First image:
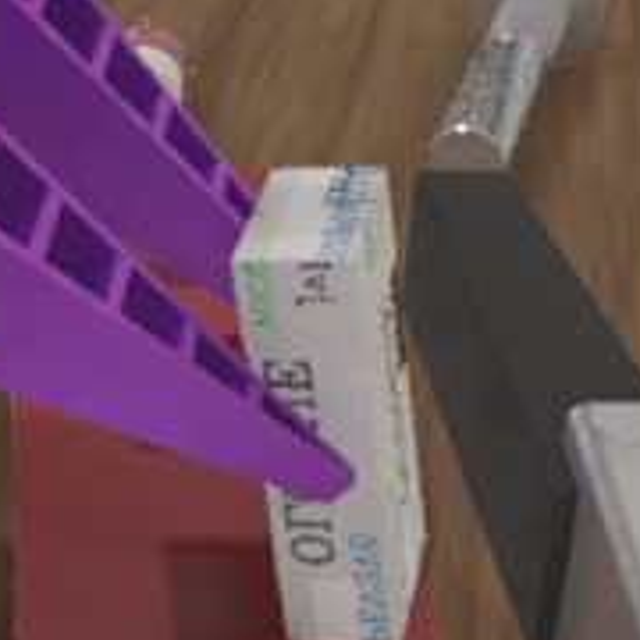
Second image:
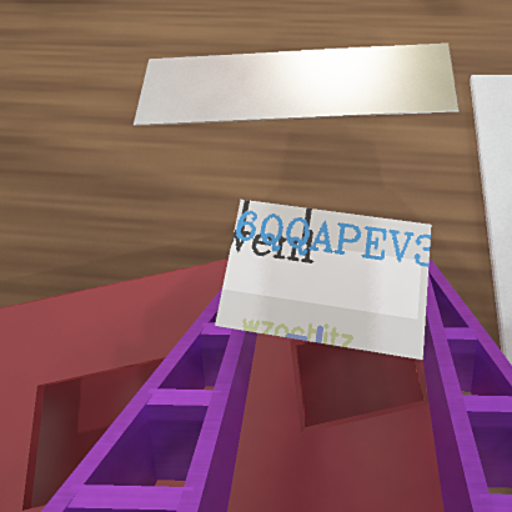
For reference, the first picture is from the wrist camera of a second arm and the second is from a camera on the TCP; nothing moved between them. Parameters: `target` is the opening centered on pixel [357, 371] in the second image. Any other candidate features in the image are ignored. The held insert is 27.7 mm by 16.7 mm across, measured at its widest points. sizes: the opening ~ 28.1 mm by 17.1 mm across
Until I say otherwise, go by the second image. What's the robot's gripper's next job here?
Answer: Swing the held insert's back end 11° up in the image, pivoting on its tip. Turn it 19° counterclockwise, as seen from its back end. Shift the held insert 1.1 mm right and 20.6 mm down in the image. Then push it straight in.
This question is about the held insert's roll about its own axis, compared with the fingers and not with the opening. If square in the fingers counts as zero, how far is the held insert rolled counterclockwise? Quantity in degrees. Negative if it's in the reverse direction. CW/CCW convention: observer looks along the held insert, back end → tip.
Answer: -7
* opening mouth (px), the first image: [226, 592]
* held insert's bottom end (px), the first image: [359, 588]
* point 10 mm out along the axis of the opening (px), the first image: [229, 542]
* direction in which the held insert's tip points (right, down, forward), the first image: [0.18, 0.87, 0.45]
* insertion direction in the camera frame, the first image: [0.00, 0.88, 0.48]
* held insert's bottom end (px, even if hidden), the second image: [350, 277]
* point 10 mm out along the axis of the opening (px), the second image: [354, 368]
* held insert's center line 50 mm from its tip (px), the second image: [335, 275]
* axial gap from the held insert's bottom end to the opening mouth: 2.8 mm
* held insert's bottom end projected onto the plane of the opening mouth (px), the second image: [351, 279]
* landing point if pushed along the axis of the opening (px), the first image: [357, 602]
